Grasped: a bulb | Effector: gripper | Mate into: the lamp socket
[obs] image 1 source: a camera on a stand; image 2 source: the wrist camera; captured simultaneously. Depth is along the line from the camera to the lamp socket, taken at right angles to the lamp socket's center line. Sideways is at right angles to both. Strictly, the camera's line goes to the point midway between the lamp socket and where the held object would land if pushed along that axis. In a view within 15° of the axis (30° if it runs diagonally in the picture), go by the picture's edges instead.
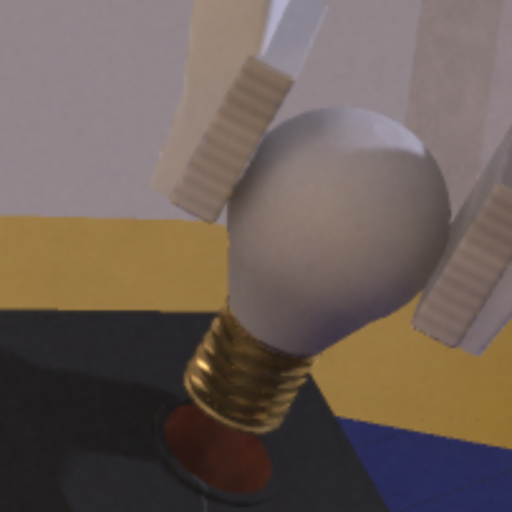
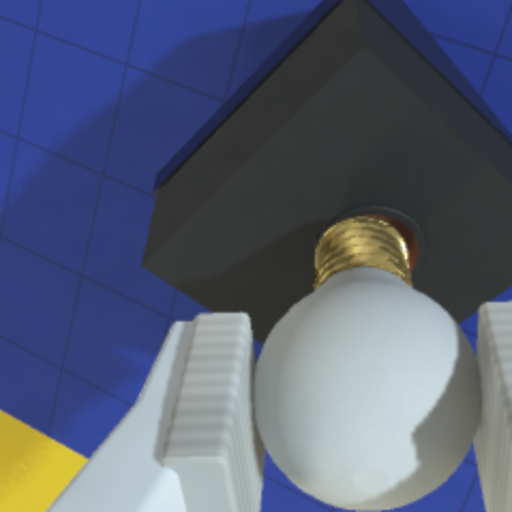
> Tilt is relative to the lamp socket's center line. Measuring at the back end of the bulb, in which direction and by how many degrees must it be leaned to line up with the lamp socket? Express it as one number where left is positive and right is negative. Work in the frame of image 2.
-3°
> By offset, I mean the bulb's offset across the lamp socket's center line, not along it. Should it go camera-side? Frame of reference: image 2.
No.
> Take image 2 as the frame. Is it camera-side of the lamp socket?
Yes.
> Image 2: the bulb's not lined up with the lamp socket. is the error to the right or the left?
to the left
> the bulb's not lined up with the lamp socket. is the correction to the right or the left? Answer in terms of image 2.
to the right
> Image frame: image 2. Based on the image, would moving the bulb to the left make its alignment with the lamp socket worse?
Yes
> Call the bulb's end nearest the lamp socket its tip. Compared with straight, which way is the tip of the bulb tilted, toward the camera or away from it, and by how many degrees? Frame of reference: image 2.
Away from the camera, 4°
